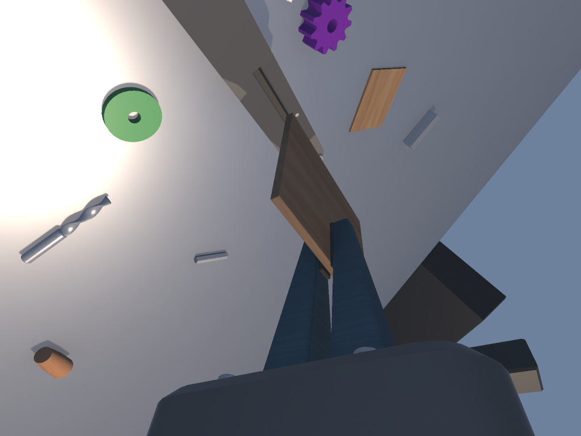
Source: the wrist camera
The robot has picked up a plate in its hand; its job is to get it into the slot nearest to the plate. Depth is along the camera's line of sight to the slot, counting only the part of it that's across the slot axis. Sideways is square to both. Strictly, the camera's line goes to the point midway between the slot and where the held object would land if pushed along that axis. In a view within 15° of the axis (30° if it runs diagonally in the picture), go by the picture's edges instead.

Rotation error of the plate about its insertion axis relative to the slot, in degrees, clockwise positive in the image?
-4
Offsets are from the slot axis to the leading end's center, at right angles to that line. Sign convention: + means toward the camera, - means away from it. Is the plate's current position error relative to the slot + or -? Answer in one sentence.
The error is -.
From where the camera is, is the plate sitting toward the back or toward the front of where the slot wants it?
back
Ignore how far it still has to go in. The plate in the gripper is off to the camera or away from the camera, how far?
Away from the camera, 6.2 mm.
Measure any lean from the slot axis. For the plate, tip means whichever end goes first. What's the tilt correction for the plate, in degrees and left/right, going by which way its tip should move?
18° left
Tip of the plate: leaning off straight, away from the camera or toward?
Away
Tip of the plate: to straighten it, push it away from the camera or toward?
Toward
